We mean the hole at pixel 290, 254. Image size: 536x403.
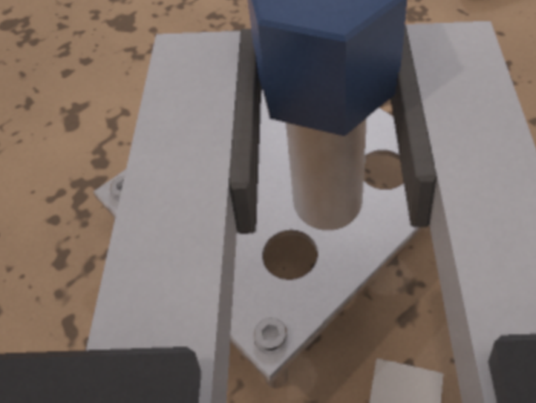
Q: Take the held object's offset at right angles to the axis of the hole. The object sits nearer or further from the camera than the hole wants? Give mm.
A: Nearer, 10.8 mm.
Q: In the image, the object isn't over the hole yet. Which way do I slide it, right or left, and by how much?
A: Left, 7.7 mm
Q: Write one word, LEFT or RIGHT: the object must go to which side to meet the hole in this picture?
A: LEFT
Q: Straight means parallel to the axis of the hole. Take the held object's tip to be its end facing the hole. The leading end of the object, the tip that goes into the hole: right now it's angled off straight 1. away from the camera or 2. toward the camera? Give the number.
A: 1
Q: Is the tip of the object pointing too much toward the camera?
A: No
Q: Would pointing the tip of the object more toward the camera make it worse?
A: No
